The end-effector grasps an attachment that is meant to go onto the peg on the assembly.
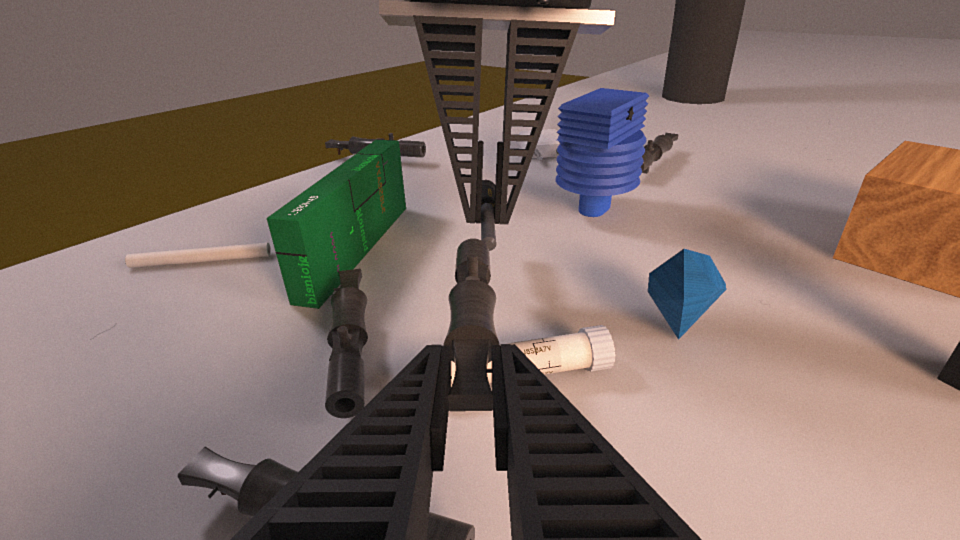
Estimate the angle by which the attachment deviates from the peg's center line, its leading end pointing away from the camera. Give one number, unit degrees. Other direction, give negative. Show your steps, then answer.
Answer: Leading end at (473, 253)
50 mm back along its center line: (472, 319)
If it were straight, that would be at (472, 319)
The difference has a component of 0.0 px nearer to the camera
At about 2.74 px/mm, that's 0.0 / 2.74 = 0.0 mm
Its rear end leans asin(0.0 / 50) = 0° that way
=> 0

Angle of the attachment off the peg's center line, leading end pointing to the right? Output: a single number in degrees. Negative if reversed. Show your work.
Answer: Leading end at (473, 253)
50 mm back along its center line: (472, 319)
If it were straight, that would be at (472, 319)
The difference has a component of 0.0 px to the left
At about 3.21 px/mm, that's 0.0 / 3.21 = 0.0 mm
Its rear end leans asin(0.0 / 50) = 0° that way
=> 0

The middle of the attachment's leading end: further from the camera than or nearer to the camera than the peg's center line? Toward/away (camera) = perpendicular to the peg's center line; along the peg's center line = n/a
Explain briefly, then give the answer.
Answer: Leading end at (473, 253), peg at (488, 245)
Gap along the axis ≈ 6.0 mm
Pushed straight on, it lands at (473, 247)
Its miss has a component of 1.9 px further from the camera
Scale that way ≈ 2.23 px/mm
Offset = 1.9 / 2.23 = 0.9 mm
=> further

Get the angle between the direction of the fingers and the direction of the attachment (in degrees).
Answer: 7

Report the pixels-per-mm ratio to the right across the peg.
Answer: 2.4

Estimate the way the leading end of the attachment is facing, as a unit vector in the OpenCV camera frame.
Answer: [-0.01, -0.44, 0.90]

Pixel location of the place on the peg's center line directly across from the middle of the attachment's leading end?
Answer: (489, 251)
